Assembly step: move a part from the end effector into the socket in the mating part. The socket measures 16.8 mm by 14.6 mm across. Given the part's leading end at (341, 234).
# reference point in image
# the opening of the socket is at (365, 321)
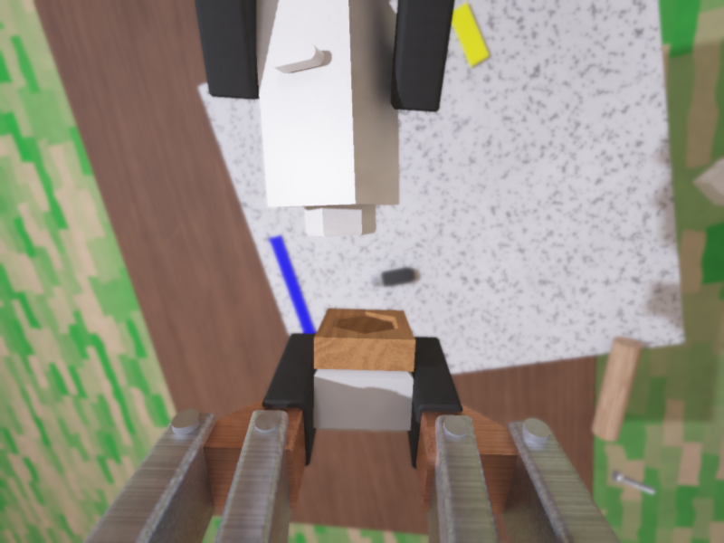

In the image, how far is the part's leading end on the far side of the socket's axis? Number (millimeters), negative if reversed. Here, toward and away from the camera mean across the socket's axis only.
-5.0
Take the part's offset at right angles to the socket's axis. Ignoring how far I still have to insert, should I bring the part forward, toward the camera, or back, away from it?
I should bring it back.
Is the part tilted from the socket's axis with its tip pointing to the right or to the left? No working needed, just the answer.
right
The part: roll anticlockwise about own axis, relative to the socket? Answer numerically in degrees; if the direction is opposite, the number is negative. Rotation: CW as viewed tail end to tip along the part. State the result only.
-23
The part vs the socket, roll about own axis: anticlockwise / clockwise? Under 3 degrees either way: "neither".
clockwise
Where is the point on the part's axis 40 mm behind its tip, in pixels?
(334, 47)
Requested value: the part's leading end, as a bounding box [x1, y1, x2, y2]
[309, 232, 373, 236]
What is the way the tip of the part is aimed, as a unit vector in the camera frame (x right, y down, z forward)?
[0.03, 0.98, 0.17]
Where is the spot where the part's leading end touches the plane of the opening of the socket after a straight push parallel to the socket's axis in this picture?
(339, 327)
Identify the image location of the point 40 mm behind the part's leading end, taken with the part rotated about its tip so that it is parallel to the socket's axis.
(345, 48)
